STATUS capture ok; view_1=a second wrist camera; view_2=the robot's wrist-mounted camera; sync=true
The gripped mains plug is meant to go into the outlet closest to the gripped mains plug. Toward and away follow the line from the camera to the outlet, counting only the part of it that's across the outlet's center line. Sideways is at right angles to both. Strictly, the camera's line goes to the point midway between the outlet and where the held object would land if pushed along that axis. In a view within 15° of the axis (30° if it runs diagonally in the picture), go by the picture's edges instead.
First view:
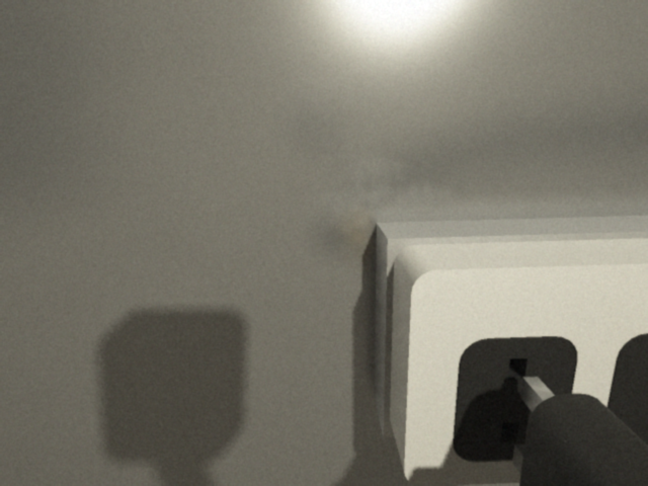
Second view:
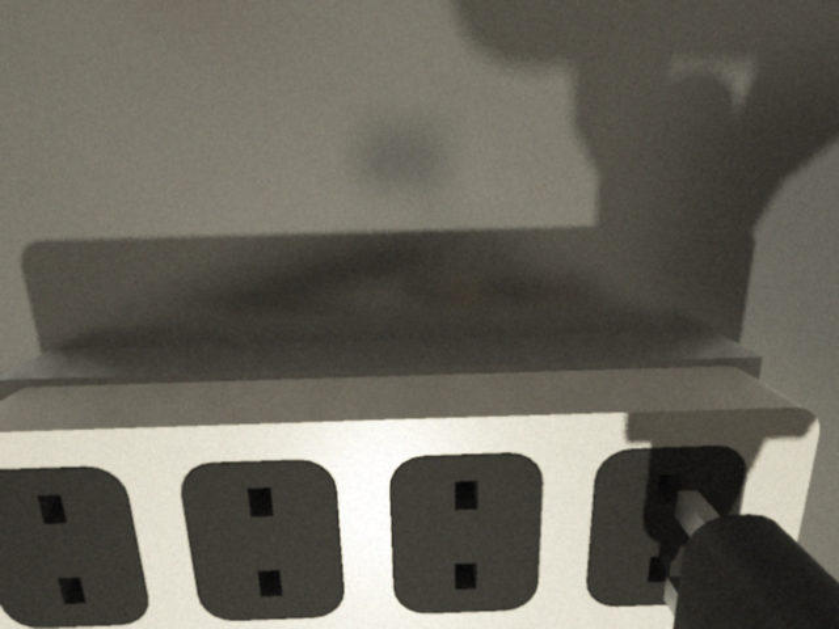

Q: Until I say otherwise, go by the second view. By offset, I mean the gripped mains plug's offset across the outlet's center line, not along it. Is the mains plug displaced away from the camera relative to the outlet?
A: No

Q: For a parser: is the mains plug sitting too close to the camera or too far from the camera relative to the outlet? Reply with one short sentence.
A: It is too close to the camera.
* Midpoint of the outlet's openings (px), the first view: (513, 402)
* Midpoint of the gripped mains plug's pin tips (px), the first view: (523, 419)
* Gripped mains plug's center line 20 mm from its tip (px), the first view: (568, 480)
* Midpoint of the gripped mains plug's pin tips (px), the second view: (678, 545)
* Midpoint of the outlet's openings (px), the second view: (664, 530)
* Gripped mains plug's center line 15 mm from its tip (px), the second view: (719, 602)
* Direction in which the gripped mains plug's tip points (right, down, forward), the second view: [-0.02, -0.27, 0.96]
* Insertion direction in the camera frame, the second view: [-0.02, -0.26, 0.97]
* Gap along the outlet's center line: 6.1 mm
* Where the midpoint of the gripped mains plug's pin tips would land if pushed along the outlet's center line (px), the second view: (664, 526)
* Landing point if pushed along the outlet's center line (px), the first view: (513, 405)
